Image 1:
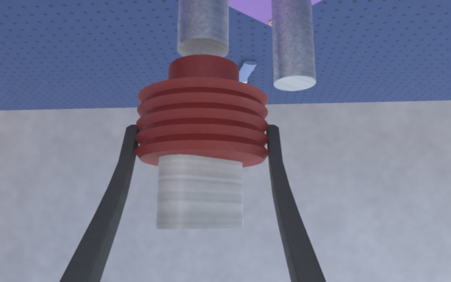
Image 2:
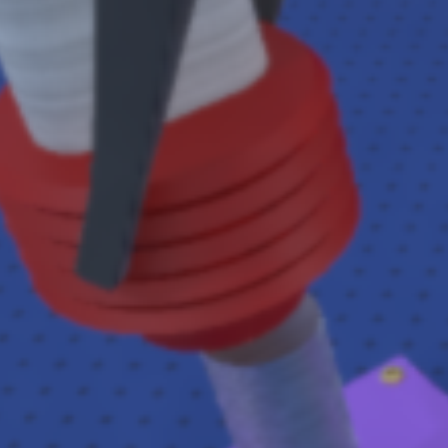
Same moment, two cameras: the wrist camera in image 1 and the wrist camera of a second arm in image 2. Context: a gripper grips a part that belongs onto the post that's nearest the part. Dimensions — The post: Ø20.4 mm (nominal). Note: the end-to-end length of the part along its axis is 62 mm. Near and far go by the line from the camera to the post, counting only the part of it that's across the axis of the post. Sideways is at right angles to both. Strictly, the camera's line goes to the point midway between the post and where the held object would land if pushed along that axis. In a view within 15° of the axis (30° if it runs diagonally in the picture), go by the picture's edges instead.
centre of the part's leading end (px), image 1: [203, 69]
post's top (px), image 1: [203, 50]
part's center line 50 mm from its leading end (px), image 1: [202, 194]
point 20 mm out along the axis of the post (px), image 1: [202, 98]
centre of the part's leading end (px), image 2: [220, 295]
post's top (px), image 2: [258, 324]
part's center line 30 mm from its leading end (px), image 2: [166, 138]
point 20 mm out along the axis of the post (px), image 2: [227, 226]
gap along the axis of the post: 5.9 mm
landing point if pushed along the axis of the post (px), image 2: [229, 323]
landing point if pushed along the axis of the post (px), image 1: [204, 56]
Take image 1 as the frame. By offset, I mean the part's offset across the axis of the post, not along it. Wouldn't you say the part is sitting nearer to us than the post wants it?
No
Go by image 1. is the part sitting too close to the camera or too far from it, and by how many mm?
too far from the camera, 5.1 mm
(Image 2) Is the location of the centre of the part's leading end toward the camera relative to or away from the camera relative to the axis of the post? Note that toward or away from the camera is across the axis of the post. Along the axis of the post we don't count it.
away
